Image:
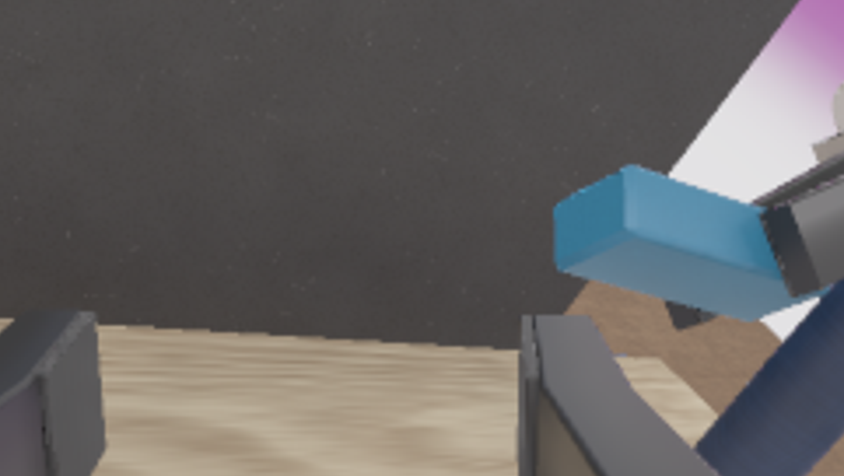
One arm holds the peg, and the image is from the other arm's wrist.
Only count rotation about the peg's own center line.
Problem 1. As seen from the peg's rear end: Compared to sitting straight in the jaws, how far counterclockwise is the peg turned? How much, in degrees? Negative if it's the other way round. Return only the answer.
-4

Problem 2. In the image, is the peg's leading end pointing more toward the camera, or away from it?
Toward
